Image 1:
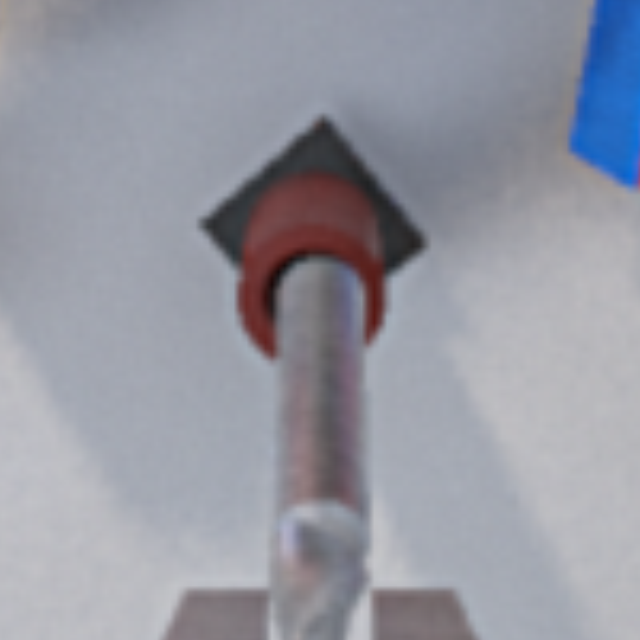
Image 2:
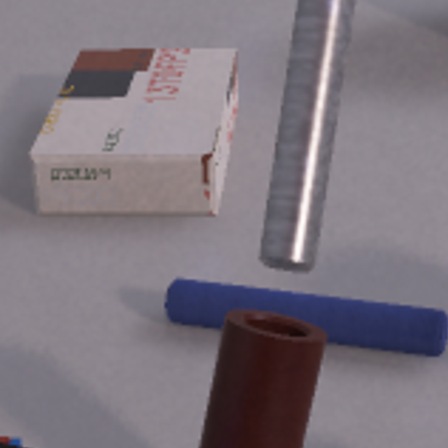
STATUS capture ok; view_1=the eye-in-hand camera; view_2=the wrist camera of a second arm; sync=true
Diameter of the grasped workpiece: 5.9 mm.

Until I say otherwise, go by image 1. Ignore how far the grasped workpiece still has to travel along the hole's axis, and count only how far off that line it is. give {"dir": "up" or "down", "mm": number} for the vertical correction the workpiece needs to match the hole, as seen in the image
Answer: {"dir": "down", "mm": 1.9}

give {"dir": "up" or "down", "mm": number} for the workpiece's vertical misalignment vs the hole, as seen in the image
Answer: {"dir": "up", "mm": 1.9}

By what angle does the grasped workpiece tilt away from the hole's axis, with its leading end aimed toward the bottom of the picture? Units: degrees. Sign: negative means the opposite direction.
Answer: -17
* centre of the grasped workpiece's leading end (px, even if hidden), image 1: (321, 291)
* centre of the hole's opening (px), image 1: (311, 298)
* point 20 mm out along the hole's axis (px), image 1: (310, 362)
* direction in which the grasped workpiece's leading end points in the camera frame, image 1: [0.00, -0.42, 0.91]
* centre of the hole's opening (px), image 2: (276, 325)
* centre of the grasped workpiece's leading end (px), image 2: (285, 268)
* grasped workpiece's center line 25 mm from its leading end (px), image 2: (323, 23)
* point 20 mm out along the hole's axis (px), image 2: (317, 134)
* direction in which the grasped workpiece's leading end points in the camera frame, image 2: [-0.15, 0.99, 0.06]
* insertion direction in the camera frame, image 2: [-0.21, 0.92, 0.34]
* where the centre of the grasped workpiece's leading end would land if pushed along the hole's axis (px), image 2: (273, 328)
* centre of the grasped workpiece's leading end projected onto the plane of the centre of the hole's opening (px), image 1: (321, 273)

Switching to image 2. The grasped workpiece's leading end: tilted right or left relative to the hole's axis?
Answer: right

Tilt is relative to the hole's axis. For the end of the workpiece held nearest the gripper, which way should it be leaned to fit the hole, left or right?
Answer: right
